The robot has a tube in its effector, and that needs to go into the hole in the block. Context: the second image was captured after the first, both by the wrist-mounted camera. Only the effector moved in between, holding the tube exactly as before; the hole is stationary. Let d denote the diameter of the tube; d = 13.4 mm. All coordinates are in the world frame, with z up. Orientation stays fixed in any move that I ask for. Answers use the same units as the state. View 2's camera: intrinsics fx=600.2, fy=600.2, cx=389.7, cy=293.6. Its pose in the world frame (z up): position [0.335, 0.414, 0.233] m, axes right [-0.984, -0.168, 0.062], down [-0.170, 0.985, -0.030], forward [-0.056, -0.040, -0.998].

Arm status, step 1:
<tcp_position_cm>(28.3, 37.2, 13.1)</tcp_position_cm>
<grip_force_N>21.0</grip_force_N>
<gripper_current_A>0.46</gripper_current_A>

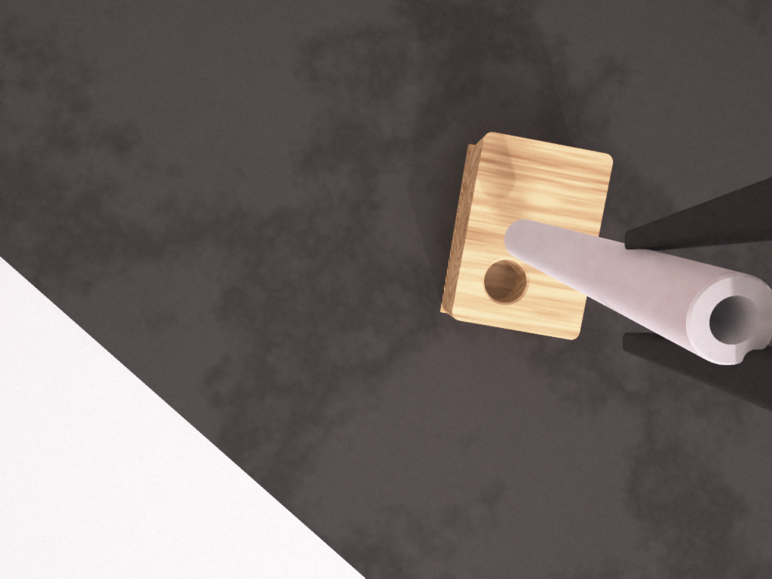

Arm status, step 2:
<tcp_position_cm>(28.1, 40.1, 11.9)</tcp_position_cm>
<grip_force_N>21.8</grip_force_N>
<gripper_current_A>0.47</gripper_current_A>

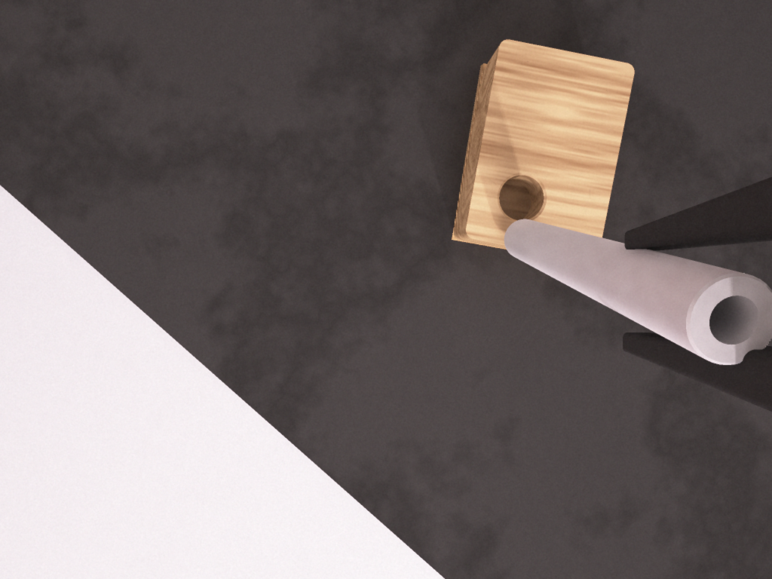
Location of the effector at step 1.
(28.3, 37.2, 13.1)
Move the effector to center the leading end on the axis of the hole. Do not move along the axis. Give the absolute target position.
(28.3, 38.7, 12.0)
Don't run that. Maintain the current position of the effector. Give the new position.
(28.1, 40.1, 11.9)
